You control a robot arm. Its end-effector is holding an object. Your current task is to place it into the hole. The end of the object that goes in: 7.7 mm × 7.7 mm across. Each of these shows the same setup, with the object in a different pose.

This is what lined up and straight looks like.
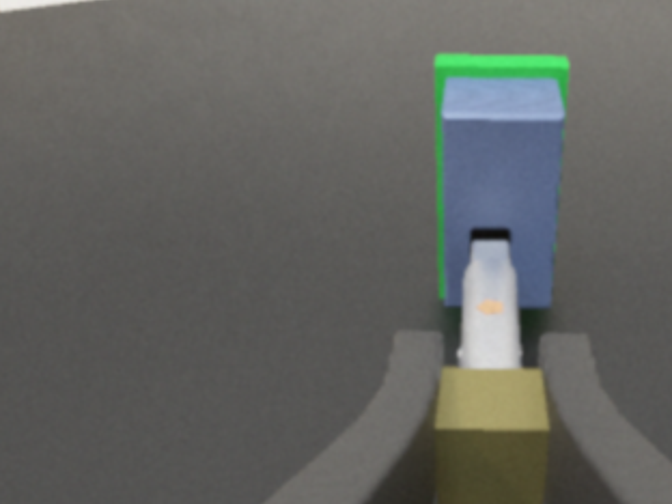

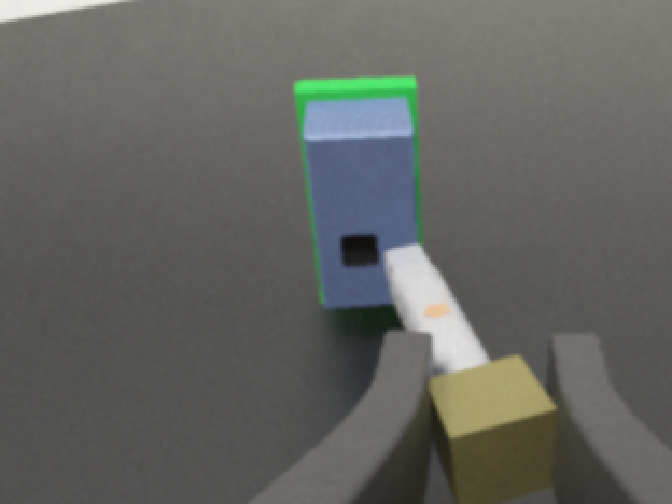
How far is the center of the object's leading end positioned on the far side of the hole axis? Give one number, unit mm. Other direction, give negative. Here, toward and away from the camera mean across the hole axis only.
-9
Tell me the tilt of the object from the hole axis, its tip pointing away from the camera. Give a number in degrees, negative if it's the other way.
0

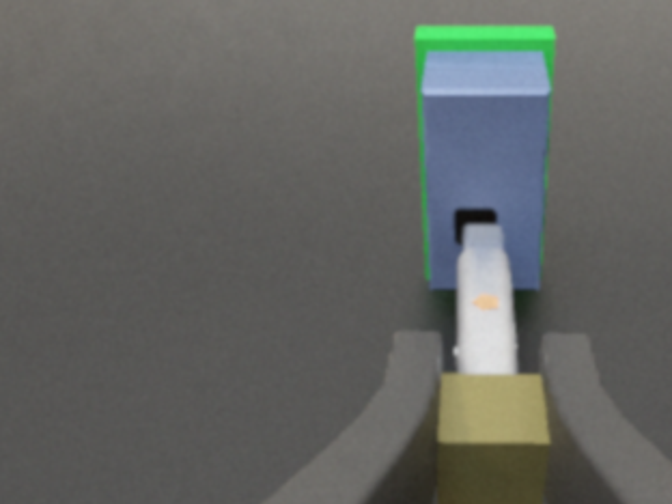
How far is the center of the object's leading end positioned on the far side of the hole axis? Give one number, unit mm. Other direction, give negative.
2
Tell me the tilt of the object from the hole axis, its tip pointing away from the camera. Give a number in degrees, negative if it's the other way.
-3

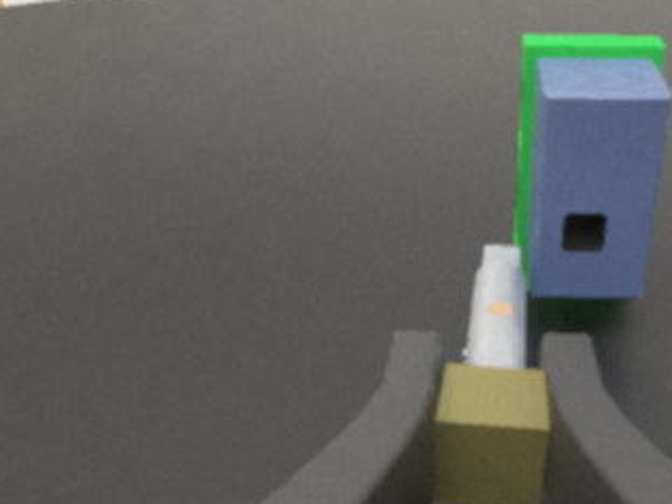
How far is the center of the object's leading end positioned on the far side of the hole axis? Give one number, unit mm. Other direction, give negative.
4
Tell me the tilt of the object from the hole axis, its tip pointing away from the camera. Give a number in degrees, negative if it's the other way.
2
